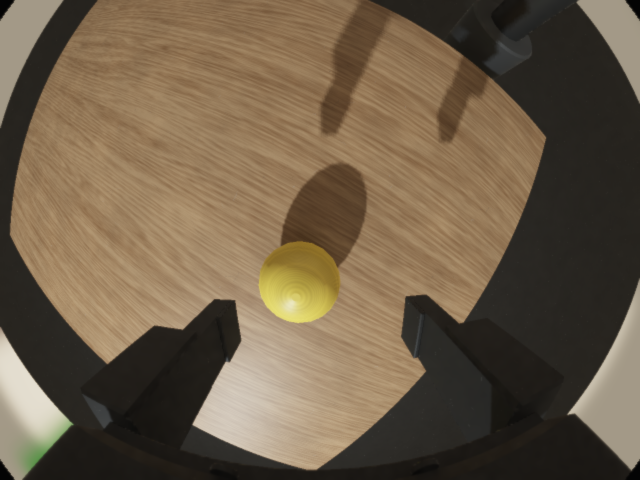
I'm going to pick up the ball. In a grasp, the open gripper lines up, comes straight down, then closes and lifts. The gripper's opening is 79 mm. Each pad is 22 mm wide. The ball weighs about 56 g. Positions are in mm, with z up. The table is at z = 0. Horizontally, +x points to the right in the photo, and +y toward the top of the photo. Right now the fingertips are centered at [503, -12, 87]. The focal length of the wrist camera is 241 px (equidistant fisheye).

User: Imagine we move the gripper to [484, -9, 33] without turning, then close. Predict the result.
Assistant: It's held firmly, and lifts cleanly.

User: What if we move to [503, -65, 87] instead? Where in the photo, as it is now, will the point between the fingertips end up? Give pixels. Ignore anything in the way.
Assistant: [320, 400]

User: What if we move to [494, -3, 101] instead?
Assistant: [298, 317]

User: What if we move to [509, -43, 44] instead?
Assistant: [329, 331]

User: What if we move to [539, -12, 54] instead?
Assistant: [380, 294]
